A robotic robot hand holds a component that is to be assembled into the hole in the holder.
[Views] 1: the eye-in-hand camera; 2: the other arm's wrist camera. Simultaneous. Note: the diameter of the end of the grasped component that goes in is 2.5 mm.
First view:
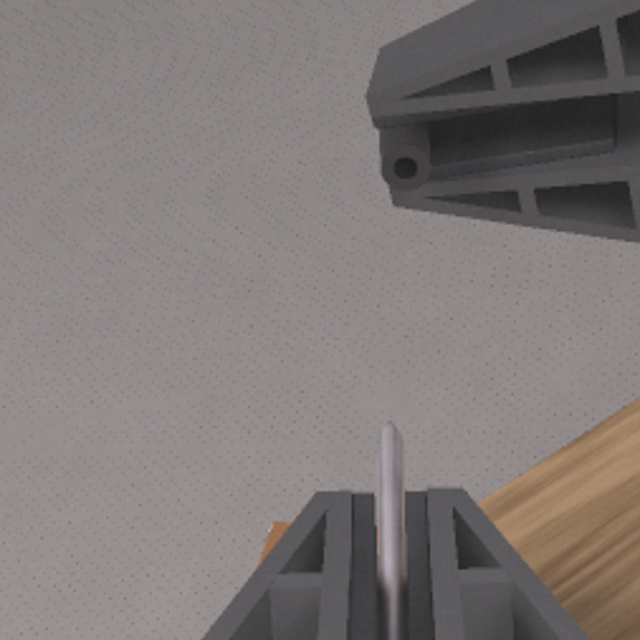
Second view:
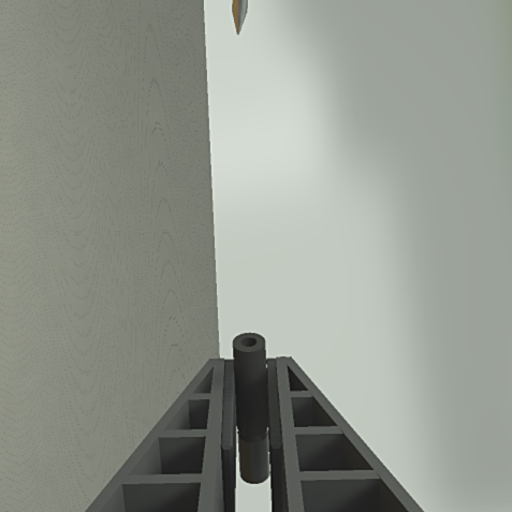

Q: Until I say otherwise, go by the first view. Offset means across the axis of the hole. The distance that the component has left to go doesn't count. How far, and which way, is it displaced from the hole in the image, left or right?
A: 2 mm left

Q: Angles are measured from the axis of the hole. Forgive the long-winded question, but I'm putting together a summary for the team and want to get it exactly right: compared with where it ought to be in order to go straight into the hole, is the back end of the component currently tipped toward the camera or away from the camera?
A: Toward

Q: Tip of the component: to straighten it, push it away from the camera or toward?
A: Toward
